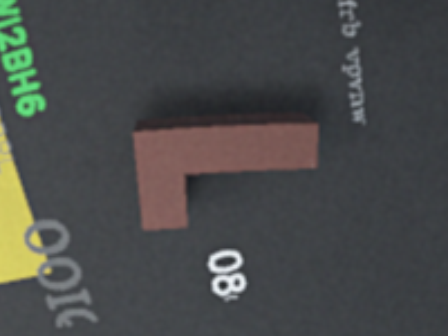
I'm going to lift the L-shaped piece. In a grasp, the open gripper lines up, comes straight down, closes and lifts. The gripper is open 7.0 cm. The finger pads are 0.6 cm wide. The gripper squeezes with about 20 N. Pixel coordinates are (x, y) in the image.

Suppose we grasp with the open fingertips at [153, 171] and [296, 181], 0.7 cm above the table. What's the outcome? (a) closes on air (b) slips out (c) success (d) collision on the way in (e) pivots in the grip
d
